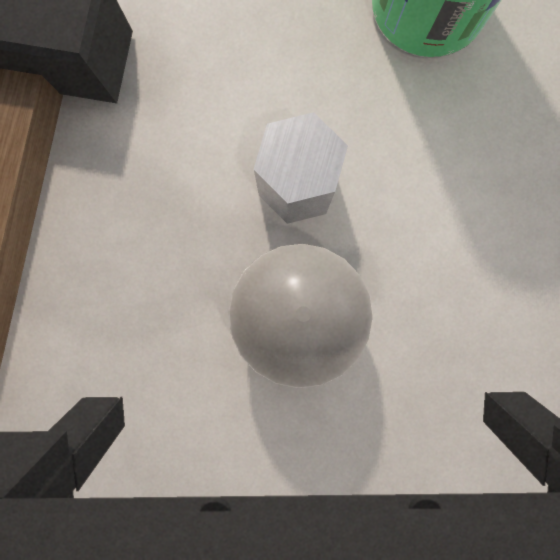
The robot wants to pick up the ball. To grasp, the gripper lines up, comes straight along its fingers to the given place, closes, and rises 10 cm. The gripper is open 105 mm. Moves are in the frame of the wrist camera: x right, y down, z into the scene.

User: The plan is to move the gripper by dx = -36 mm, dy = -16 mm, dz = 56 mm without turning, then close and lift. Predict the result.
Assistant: A finger hits the ball on the way in.

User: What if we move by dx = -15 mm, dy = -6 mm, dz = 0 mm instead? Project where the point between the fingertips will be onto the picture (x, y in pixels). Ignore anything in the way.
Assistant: [251, 388]

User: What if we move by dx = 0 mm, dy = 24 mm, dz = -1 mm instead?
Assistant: [303, 492]

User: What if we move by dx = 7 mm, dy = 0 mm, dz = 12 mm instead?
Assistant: [321, 398]

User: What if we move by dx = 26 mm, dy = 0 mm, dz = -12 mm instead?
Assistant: [405, 422]

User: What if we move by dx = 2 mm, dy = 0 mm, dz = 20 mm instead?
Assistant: [305, 392]

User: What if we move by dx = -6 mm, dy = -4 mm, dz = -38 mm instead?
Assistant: [282, 444]

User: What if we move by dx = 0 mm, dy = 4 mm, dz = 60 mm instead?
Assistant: [295, 376]

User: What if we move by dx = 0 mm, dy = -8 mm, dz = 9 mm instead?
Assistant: [301, 375]
